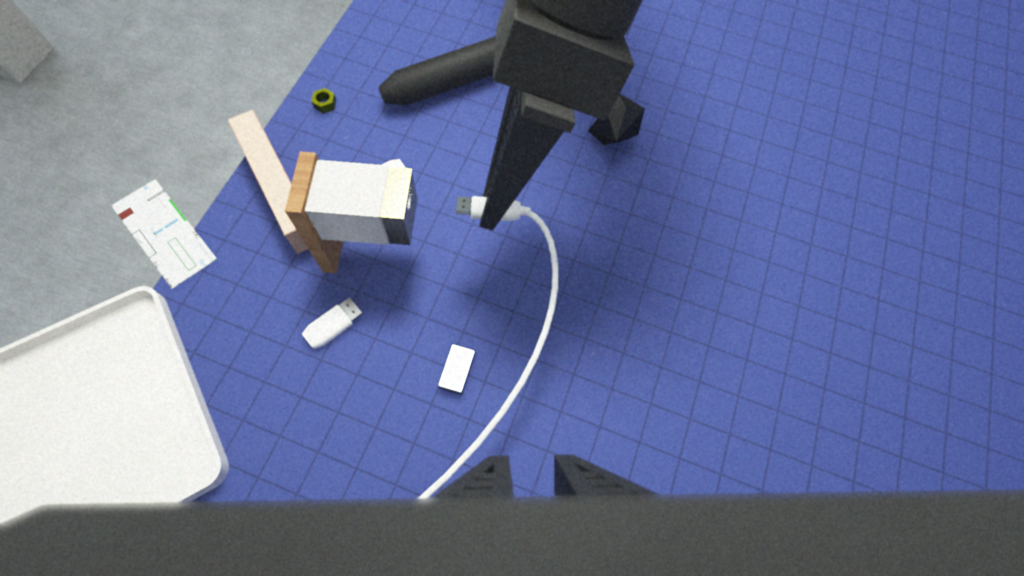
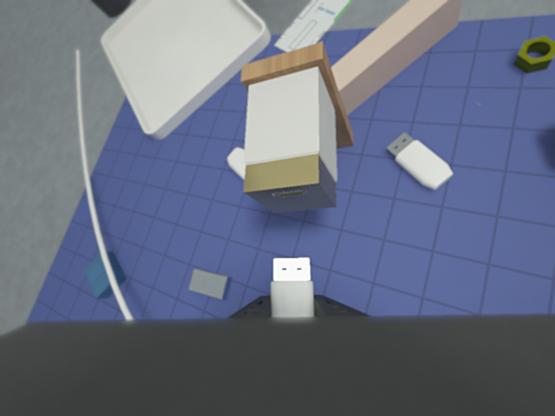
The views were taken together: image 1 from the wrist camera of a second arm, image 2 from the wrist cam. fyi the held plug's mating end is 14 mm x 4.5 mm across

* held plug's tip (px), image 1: (456,206)
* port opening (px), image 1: (409,199)
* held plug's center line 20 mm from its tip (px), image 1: (490,208)
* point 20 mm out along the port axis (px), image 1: (443,201)
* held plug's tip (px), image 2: (291,259)
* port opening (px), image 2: (289,194)
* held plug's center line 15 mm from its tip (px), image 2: (292,296)
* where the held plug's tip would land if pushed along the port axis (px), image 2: (292,196)
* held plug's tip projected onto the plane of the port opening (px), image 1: (410,202)
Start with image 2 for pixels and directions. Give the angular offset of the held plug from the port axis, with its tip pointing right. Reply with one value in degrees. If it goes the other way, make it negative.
-2.4
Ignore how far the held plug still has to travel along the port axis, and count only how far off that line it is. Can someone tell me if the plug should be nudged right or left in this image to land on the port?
It should be nudged left.
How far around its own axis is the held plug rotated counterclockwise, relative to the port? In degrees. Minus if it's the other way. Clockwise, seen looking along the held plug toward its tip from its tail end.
-23.5
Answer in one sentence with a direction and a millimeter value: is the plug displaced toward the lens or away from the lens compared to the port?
It is displaced 3 mm away from the lens.
